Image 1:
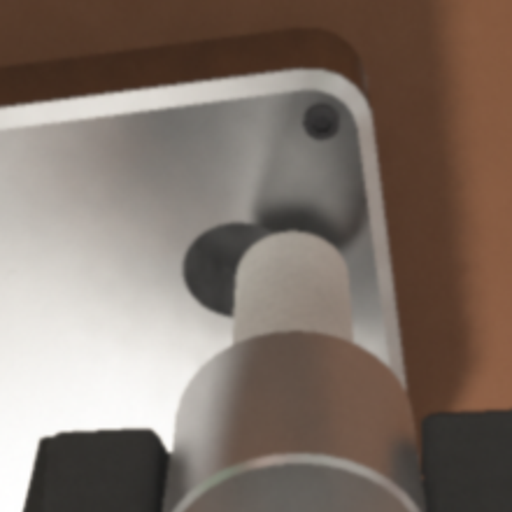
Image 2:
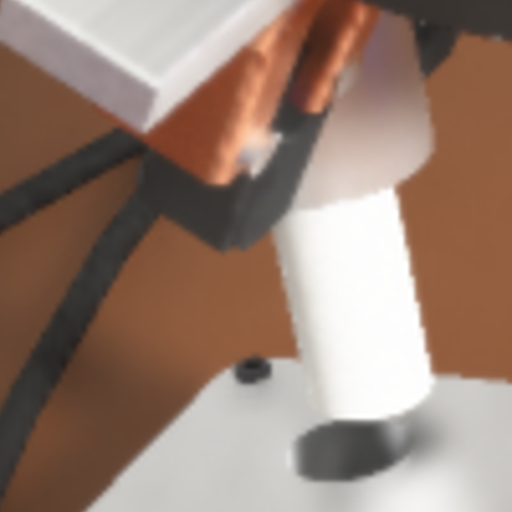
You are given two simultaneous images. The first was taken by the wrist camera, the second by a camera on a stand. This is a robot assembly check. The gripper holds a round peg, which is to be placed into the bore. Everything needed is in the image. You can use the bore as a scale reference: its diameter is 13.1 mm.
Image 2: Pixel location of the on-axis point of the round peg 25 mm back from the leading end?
(326, 177)
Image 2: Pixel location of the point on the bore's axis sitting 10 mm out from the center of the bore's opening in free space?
(332, 366)
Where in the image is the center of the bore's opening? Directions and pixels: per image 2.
(349, 448)
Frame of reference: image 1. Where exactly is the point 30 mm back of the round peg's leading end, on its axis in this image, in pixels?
(294, 447)
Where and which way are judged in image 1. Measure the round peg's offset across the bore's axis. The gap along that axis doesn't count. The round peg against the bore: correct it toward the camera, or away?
away
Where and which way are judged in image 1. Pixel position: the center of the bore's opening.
(239, 271)
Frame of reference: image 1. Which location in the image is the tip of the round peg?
(292, 280)
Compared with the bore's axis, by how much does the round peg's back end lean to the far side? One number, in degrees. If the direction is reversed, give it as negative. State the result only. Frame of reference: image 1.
-1
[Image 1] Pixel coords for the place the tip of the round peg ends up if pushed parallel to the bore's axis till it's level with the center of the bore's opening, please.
(292, 264)
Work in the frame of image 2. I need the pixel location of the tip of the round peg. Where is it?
(370, 389)
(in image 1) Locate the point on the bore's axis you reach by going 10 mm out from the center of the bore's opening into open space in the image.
(236, 319)
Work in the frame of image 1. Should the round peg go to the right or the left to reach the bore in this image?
The left
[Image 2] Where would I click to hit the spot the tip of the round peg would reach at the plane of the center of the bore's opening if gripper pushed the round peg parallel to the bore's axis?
(376, 418)
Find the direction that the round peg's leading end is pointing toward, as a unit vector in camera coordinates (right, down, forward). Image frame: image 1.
[-0.06, -0.50, 0.86]
